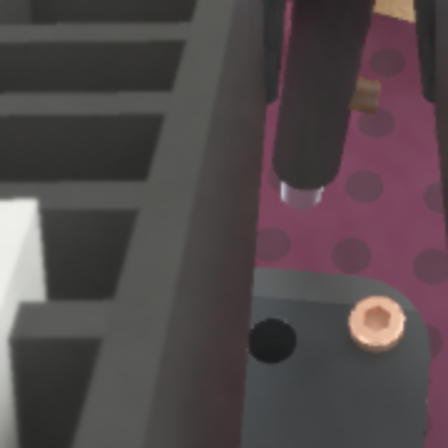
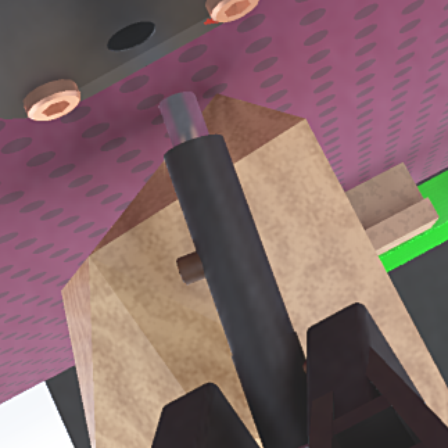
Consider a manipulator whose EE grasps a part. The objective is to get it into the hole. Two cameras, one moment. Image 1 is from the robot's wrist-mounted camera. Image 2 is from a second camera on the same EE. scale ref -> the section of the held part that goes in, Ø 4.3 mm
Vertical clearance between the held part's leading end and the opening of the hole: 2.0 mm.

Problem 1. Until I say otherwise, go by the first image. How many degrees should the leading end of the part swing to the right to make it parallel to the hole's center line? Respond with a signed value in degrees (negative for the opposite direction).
+7
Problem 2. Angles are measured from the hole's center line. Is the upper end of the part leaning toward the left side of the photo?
No
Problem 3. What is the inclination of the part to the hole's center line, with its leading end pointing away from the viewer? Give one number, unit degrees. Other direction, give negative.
+1
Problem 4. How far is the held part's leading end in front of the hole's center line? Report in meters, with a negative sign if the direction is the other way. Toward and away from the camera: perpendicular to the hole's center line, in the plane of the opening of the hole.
-0.0154
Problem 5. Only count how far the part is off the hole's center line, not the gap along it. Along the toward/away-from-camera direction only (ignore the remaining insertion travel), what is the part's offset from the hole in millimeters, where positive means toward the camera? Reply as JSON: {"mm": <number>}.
{"mm": -15.4}
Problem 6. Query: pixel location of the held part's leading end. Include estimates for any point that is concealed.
(300, 193)
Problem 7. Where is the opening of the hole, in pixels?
(271, 340)
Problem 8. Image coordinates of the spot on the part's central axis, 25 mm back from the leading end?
(326, 46)
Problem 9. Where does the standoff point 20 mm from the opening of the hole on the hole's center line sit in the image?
(262, 231)
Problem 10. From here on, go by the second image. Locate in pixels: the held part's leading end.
(176, 99)
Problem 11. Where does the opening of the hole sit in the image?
(131, 36)
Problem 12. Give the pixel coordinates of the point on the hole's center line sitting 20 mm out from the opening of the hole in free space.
(225, 220)
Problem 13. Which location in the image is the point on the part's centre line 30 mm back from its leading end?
(267, 354)
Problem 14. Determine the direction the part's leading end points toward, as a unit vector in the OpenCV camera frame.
[-0.35, -0.92, 0.19]
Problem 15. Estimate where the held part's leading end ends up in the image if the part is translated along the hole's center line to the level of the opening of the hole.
(169, 84)
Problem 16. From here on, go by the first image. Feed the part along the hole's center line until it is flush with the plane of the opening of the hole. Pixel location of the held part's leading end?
(301, 203)
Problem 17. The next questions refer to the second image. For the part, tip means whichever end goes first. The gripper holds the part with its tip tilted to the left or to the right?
The tip is tilted to the right.
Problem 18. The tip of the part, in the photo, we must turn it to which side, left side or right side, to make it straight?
left
